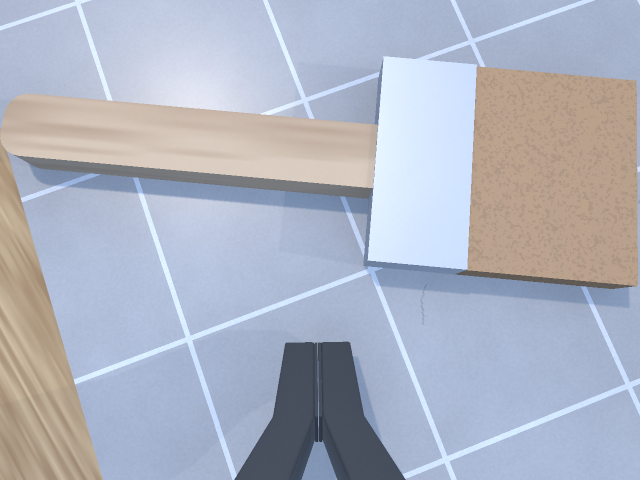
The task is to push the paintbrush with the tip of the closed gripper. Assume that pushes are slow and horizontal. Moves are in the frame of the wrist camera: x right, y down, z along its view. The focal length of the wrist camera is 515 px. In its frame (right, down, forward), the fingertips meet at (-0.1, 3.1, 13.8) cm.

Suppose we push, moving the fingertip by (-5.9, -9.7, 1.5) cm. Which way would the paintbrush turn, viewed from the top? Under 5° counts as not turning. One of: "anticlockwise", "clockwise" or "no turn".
clockwise

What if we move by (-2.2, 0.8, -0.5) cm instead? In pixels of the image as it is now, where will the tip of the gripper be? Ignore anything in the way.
(233, 391)
